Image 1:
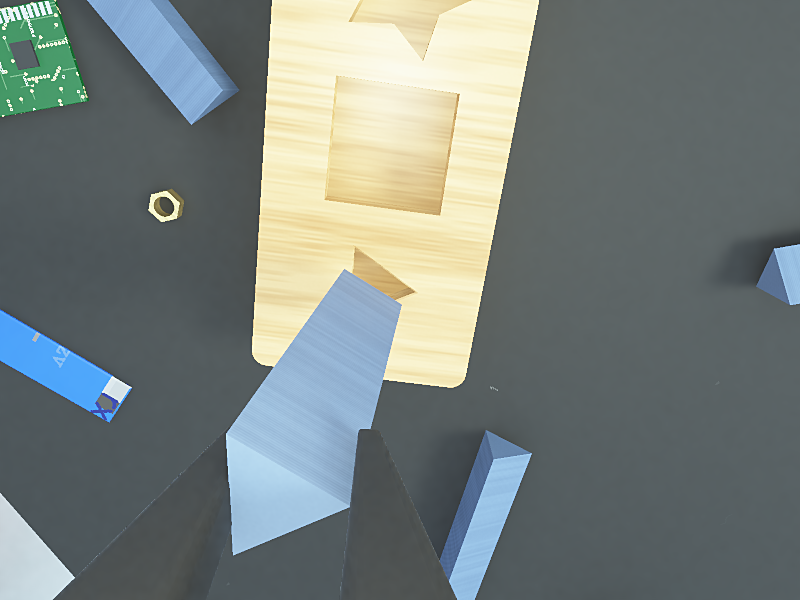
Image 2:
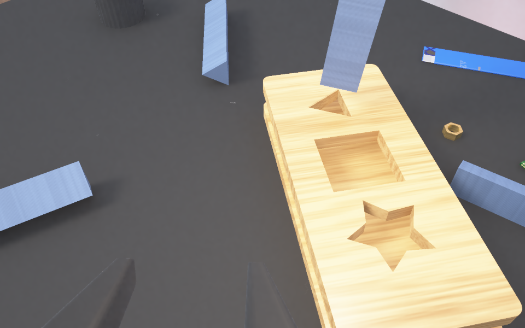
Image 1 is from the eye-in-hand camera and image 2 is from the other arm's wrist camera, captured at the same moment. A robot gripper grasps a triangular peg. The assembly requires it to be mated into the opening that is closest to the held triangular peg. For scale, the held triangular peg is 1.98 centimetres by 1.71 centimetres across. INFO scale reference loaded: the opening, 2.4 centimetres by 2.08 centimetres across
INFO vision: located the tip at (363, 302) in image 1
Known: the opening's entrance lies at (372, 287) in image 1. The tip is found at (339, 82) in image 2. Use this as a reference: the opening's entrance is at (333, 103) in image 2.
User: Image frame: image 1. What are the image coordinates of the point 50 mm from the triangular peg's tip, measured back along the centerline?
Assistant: (330, 371)

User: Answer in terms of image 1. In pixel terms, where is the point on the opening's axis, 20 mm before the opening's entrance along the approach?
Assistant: (369, 309)

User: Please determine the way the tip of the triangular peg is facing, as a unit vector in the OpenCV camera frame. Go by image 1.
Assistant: [0.08, -0.29, 0.95]

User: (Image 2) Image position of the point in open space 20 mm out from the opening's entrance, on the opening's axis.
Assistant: (336, 74)

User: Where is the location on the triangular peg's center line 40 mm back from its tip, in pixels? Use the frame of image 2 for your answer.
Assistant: (357, 14)

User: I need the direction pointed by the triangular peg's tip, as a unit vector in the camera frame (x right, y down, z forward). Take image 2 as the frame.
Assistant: [-0.08, 0.65, 0.75]

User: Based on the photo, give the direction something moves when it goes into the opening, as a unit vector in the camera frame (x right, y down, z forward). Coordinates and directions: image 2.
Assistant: [0.02, 0.67, 0.74]

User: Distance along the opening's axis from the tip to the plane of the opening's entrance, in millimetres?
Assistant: 14 mm

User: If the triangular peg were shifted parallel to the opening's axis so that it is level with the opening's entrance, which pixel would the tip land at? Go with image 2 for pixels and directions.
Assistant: (336, 103)

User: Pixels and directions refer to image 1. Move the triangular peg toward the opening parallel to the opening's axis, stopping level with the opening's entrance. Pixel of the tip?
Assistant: (365, 286)

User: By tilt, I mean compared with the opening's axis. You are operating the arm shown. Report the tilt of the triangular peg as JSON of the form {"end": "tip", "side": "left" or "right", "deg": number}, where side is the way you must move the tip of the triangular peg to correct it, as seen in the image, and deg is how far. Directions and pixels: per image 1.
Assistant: {"end": "tip", "side": "left", "deg": 5.2}

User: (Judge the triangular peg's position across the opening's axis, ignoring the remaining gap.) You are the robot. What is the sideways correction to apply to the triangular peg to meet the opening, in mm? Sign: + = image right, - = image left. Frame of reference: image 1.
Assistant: +2 mm

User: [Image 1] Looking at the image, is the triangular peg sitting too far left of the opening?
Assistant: Yes

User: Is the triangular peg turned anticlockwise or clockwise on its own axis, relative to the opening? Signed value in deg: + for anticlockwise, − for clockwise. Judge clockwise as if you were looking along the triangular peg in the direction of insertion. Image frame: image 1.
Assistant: 5.9

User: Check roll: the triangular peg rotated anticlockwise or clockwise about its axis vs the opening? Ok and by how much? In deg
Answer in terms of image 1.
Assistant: Anticlockwise, 5.9°

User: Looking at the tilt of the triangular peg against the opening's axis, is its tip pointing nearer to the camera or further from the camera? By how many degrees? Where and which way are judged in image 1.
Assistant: Further, 2.2°

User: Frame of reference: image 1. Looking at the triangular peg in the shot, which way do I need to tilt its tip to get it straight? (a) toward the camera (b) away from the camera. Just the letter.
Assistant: a

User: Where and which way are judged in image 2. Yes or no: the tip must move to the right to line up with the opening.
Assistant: No

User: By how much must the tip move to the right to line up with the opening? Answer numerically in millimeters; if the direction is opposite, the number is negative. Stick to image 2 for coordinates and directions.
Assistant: -2
